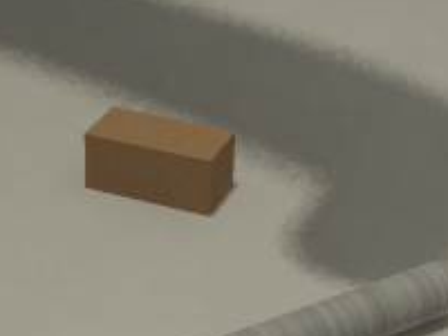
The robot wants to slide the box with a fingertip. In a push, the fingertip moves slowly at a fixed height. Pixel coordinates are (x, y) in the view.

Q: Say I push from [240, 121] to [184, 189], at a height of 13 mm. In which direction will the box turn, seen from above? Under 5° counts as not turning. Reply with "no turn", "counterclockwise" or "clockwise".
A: clockwise
